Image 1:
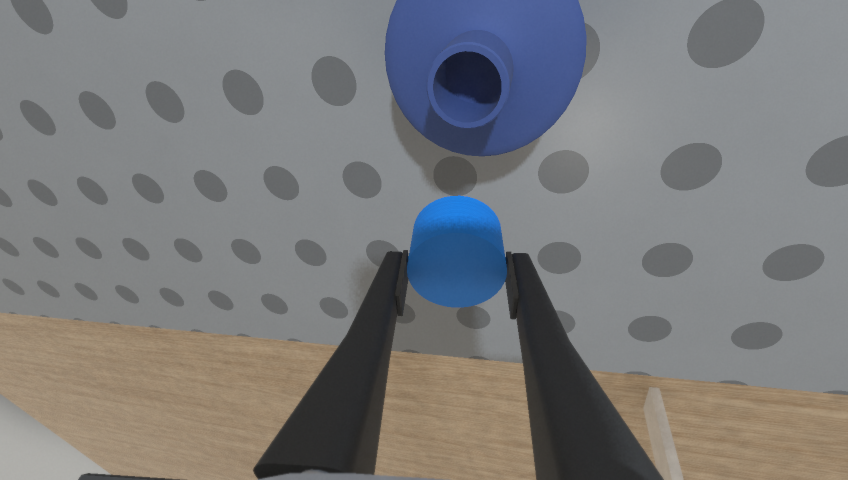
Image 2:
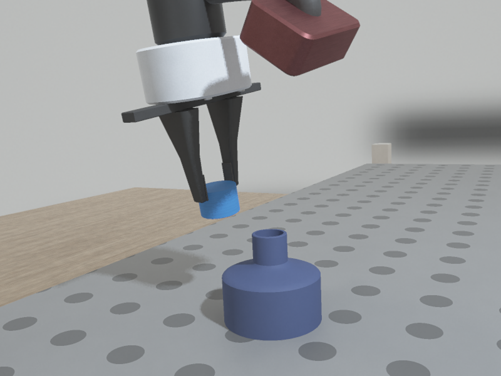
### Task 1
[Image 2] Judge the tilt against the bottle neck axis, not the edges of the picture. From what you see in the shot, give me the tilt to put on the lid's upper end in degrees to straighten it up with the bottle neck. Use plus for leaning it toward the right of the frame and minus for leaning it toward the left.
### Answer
5.7°

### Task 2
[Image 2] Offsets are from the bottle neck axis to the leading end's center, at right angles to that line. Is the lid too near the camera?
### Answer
No

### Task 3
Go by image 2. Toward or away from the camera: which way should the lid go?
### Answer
Toward the camera

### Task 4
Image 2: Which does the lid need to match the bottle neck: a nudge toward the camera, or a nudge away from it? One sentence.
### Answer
It needs a nudge toward the camera.

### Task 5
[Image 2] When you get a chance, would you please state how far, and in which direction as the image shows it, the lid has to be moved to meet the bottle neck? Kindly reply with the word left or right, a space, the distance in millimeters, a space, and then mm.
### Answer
right 33 mm

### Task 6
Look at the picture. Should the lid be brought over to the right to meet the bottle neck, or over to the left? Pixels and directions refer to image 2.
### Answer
right

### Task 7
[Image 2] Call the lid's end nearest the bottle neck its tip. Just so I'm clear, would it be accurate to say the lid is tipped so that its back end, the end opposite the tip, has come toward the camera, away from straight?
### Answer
Yes

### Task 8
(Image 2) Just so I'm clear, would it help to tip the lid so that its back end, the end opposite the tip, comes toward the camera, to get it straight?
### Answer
No
